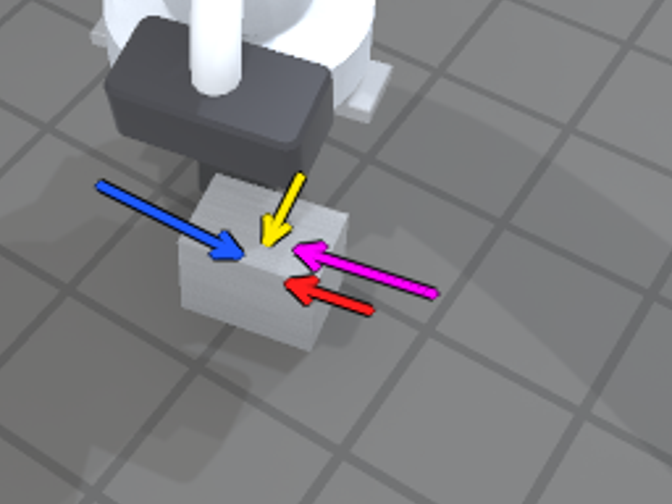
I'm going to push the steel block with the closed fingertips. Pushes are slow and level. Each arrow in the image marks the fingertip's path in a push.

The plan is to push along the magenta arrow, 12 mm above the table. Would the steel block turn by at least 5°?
Yes

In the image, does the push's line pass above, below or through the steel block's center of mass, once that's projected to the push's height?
Above it

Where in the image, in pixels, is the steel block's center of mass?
(263, 262)

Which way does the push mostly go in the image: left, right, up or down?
left

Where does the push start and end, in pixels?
From (433, 294) to (299, 250)
